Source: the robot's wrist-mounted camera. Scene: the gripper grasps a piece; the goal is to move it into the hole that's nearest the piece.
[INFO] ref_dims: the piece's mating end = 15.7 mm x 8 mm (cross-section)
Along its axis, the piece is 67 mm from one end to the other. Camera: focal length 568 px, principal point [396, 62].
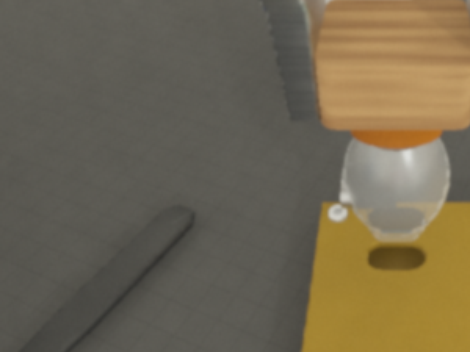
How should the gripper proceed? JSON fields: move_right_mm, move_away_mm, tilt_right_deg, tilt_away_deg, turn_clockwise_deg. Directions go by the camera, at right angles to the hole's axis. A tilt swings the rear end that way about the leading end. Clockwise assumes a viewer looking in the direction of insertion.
{"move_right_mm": 0.0, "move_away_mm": 0.0, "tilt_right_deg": 0, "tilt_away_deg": 0, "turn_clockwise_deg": 0}

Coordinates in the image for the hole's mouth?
[396, 254]

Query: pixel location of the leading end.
[396, 232]

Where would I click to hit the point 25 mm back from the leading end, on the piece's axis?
[396, 168]

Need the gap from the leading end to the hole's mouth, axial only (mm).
10

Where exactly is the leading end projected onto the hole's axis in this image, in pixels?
[396, 232]
